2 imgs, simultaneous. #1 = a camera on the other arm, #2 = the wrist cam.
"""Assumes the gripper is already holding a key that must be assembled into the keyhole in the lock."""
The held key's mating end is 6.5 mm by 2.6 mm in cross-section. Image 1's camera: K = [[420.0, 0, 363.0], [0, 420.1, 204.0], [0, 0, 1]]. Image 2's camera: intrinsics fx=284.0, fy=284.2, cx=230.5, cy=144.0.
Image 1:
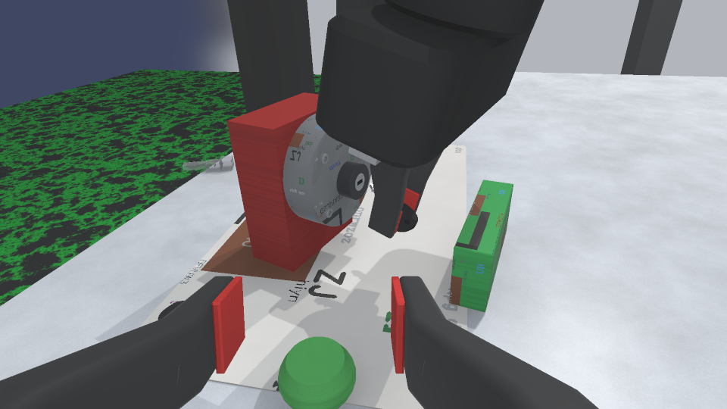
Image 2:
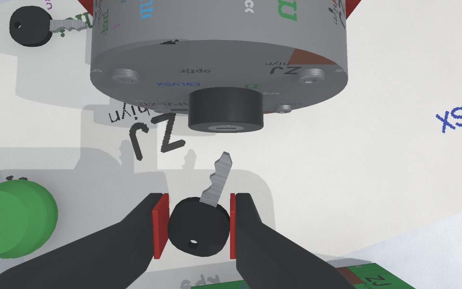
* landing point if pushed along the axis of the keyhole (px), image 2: [226, 128]
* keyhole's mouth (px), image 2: [225, 128]
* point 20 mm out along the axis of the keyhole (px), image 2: [225, 186]
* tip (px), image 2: [226, 153]
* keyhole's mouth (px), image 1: [359, 182]

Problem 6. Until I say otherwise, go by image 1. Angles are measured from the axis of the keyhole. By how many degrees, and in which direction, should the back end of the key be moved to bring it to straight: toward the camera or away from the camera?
6°, away from the camera

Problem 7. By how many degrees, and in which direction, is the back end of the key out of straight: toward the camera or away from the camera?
6°, toward the camera
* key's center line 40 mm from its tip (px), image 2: [192, 244]
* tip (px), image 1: [370, 184]

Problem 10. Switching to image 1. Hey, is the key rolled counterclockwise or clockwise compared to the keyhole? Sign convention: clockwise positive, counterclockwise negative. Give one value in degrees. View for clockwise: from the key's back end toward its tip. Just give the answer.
0

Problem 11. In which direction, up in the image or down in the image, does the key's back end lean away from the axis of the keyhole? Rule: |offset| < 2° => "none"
down

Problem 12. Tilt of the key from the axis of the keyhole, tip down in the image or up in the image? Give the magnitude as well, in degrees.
up, 30°
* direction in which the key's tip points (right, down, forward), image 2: [0.33, -0.89, -0.31]
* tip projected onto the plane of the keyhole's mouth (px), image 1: [360, 182]

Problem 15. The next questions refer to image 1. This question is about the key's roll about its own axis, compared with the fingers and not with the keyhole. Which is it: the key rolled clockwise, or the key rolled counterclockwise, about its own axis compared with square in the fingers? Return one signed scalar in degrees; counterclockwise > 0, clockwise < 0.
4
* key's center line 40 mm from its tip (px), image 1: [407, 225]
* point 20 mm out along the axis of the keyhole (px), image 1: [385, 187]

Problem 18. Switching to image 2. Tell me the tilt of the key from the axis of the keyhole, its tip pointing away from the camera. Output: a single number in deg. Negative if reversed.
-25

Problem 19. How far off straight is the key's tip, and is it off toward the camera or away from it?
25°, toward the camera
